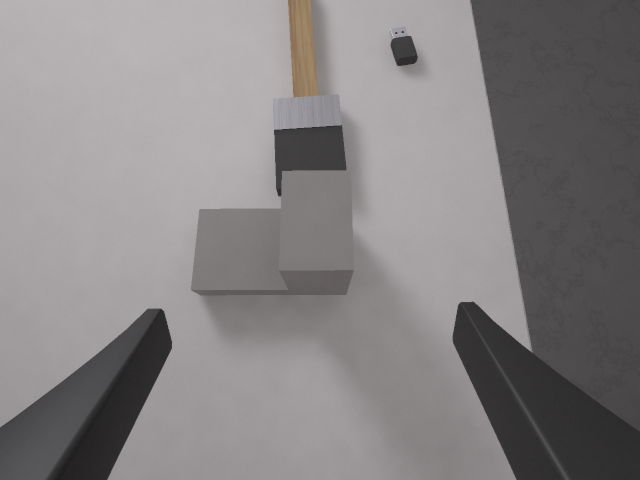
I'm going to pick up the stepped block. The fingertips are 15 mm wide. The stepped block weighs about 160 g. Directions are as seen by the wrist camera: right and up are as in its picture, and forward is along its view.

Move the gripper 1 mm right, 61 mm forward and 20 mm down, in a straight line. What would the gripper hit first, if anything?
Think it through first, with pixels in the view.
Path of the gripper's tip: [311, 324] to [316, 337]
Height above the table: 125 mm to 61 mm
Nothing is in the way.
Answer: Nothing

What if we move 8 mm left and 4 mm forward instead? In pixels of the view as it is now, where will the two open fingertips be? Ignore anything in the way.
[148, 324] and [425, 318]

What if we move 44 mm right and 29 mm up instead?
[318, 228] and [606, 222]

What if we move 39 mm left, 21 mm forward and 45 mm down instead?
[81, 440] and [320, 435]

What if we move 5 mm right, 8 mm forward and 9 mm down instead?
[194, 349] and [462, 344]
